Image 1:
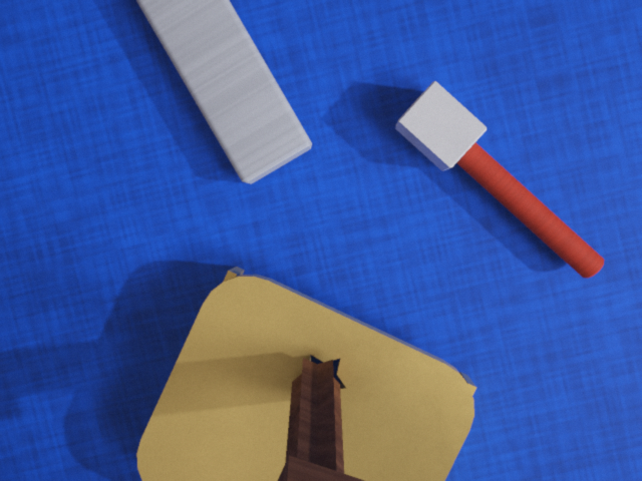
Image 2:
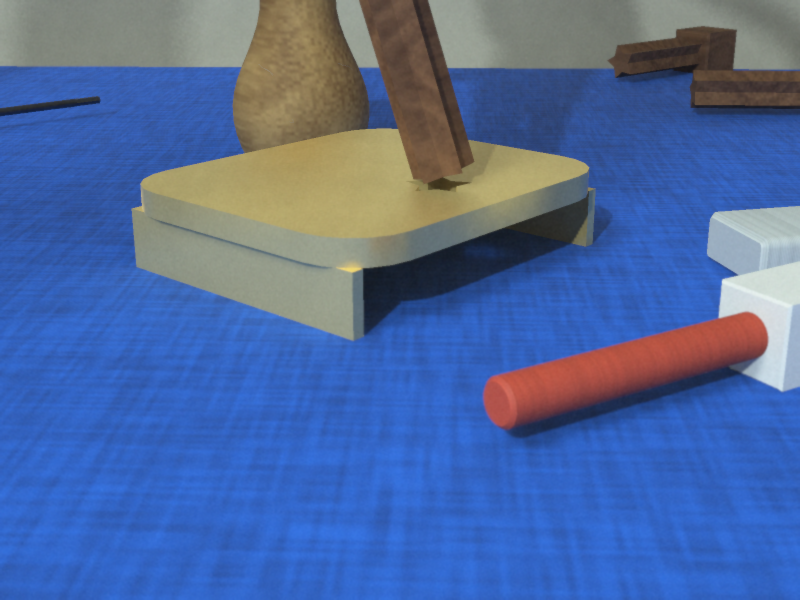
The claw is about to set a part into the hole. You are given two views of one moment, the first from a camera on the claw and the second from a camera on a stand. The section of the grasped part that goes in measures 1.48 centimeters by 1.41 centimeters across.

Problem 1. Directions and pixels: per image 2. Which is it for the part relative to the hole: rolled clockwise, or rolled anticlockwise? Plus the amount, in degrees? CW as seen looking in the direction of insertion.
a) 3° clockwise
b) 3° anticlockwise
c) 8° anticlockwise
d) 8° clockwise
b
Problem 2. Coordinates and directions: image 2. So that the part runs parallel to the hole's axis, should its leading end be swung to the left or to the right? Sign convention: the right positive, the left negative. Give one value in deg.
-17
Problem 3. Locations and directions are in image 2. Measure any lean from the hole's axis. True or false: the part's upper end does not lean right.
true
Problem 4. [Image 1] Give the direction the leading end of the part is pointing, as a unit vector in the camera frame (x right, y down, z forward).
[0.00, -0.33, 0.94]
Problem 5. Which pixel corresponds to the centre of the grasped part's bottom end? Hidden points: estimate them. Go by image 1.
x=316, y=376
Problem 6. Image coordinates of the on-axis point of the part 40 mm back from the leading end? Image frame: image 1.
x=315, y=465
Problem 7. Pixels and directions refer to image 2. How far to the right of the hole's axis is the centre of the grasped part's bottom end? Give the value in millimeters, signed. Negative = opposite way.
1.2
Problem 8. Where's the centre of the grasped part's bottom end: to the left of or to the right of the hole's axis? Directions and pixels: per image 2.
Right
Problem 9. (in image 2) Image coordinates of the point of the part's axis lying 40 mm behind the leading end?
x=392, y=1
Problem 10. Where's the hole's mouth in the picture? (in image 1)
x=322, y=376
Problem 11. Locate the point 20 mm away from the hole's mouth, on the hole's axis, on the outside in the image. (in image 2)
x=439, y=97
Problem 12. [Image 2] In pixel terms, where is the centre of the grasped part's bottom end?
x=443, y=173
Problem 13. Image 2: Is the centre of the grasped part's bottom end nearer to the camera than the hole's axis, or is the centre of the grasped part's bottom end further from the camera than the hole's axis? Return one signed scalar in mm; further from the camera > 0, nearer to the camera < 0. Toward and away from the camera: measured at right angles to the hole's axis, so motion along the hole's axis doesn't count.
1.5
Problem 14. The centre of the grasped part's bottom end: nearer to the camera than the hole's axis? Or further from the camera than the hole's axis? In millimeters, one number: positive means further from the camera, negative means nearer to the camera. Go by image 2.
1.5
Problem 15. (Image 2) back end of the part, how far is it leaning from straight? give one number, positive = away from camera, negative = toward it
+2°
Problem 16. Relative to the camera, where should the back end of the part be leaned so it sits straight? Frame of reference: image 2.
Toward the camera
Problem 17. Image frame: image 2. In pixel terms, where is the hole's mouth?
x=438, y=184
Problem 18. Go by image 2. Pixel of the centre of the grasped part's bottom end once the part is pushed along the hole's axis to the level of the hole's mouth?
x=443, y=182
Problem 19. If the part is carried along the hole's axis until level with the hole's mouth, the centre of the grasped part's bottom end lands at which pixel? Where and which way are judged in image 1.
x=317, y=374
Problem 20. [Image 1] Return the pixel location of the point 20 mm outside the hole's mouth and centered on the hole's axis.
x=319, y=396
